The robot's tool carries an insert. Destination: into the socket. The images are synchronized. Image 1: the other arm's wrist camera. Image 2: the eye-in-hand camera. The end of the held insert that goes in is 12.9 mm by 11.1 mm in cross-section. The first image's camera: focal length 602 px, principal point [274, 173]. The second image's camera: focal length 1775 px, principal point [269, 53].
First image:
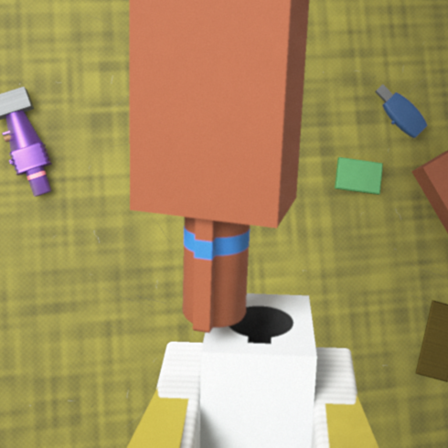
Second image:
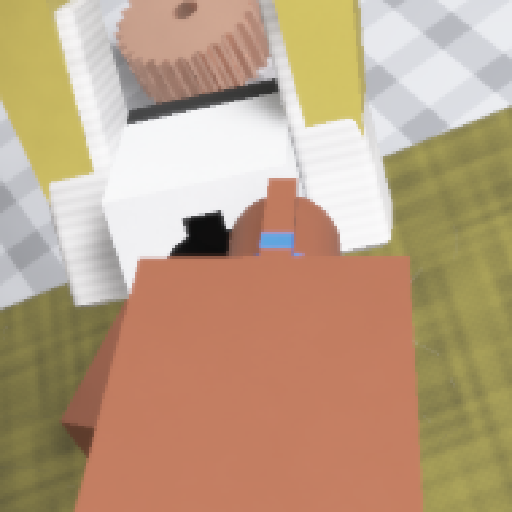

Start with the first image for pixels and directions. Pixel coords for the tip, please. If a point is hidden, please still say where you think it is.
[214, 312]

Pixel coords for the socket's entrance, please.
[260, 321]

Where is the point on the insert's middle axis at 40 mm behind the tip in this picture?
[221, 84]

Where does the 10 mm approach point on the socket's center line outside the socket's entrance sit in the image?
[262, 271]

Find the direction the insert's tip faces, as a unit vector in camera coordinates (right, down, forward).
[-0.06, 0.97, 0.25]

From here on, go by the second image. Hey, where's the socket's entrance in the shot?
[220, 282]

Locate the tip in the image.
[285, 242]

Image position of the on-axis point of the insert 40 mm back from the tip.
[265, 465]

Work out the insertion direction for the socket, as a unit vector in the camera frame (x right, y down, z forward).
[0.04, -0.34, 0.94]

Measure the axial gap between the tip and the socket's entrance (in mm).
3.8 mm

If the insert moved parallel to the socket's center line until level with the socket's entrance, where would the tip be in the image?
[286, 225]

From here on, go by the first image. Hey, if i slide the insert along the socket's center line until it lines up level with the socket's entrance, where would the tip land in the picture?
[213, 332]

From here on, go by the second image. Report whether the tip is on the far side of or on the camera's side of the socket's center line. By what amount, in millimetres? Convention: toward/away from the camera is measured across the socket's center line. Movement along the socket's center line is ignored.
Camera's side, 7.2 mm

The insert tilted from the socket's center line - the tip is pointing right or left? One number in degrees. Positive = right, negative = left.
1

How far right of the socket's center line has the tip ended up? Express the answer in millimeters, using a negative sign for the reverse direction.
6.1

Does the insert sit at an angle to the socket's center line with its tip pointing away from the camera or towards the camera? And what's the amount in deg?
0°

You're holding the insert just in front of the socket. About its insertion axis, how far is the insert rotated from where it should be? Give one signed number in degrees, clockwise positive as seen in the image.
+12°

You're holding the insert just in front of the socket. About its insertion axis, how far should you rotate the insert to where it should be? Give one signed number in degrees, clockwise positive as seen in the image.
-12°

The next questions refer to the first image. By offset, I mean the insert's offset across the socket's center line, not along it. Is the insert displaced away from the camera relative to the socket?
No

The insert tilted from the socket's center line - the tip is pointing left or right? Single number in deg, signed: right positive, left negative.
-1
